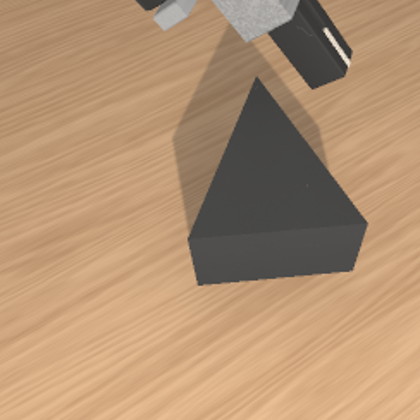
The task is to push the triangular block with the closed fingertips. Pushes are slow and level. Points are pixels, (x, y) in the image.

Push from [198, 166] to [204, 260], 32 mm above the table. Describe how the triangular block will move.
It slides, and turns counterclockwise by about 15° (seen from above).

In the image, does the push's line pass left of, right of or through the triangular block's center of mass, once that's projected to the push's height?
Left of it

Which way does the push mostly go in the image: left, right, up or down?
down
